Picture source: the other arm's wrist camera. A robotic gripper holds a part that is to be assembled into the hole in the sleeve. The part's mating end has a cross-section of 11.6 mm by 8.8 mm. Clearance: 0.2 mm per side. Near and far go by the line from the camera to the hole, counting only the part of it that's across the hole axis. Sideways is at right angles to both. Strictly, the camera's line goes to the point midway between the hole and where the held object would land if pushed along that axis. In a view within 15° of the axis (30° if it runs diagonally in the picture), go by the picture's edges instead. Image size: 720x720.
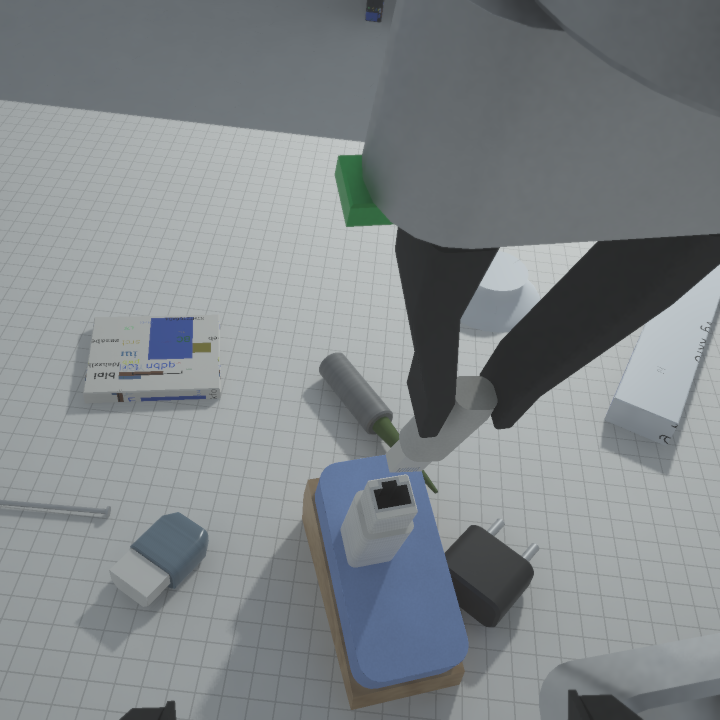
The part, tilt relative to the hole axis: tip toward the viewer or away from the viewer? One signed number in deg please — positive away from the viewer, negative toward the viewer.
-9

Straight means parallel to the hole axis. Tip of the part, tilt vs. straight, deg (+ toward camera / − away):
9°

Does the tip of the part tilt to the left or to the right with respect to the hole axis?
left

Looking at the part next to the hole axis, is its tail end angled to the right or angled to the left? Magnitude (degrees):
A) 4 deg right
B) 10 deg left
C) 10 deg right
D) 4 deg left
C

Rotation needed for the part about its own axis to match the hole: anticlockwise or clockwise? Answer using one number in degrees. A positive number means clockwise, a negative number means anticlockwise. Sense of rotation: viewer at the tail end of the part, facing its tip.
-2

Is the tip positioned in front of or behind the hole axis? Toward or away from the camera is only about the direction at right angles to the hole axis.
behind

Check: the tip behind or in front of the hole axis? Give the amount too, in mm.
4.6 mm behind

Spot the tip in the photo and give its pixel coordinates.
(403, 462)

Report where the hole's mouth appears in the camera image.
(392, 496)

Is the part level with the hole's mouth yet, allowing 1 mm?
no

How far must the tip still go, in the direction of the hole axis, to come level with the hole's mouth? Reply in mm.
18.2 mm

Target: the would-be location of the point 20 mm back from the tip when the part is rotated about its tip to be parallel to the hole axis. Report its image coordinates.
(416, 438)

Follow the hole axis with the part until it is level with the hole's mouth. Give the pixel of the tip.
(392, 482)

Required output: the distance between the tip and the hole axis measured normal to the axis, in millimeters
5.2

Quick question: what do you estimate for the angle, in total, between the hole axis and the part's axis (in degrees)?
13
